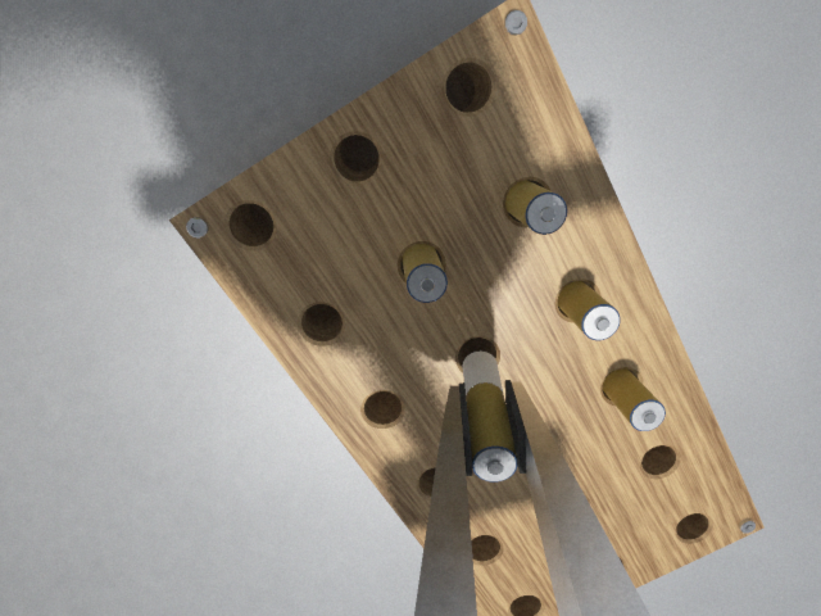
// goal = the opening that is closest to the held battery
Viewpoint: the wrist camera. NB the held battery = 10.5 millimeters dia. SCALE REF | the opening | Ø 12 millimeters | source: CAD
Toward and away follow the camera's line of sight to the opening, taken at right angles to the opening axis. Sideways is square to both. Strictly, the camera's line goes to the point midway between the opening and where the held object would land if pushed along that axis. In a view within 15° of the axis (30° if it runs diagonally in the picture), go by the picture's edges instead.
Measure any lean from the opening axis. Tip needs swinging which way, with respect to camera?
Away from the camera.
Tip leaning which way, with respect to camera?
Toward the camera.
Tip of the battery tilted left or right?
Right
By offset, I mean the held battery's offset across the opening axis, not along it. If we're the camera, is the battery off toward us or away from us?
away from us
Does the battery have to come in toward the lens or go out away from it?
in
